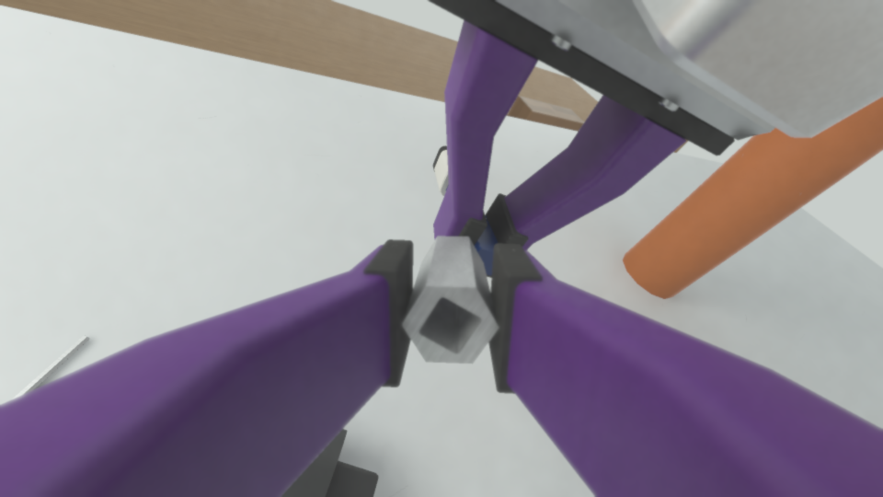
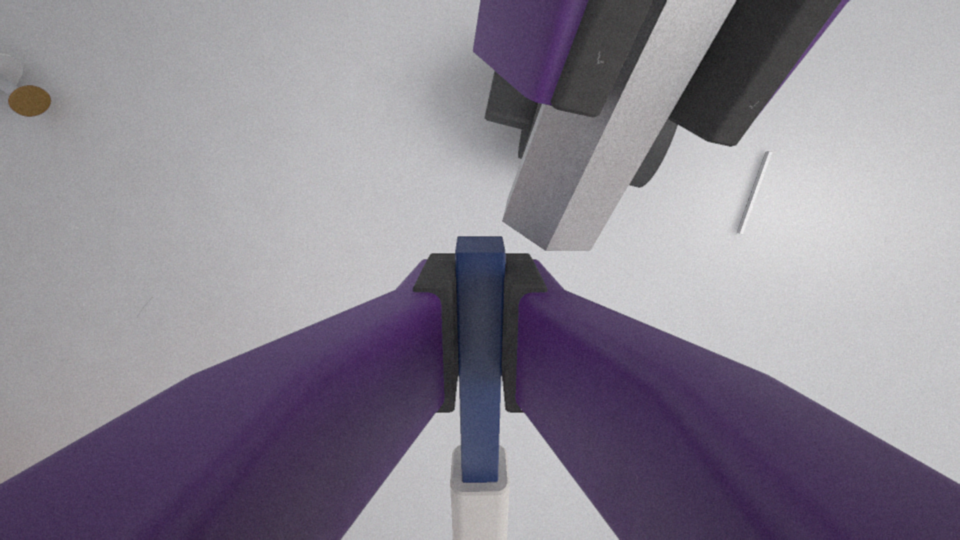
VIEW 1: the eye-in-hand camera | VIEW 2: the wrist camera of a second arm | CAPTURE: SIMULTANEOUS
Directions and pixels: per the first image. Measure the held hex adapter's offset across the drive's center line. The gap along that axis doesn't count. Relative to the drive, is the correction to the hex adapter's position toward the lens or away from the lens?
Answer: Away from the lens

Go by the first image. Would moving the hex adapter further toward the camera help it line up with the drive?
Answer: No

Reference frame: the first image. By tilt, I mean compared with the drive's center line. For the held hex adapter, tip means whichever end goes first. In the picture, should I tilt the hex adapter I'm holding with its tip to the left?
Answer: Yes

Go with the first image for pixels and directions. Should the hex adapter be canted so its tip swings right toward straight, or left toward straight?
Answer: Left

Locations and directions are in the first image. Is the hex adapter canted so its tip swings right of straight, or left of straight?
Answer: Right

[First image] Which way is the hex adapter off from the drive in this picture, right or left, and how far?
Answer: Left, 10.7 mm

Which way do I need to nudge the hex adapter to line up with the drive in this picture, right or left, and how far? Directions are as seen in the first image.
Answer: Right, 10.7 mm

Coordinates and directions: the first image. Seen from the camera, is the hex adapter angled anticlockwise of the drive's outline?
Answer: No

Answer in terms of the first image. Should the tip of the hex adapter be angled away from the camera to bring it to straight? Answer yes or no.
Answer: no

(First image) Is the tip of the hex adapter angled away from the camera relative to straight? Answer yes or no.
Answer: yes

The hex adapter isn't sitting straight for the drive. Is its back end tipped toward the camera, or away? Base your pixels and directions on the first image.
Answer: Toward
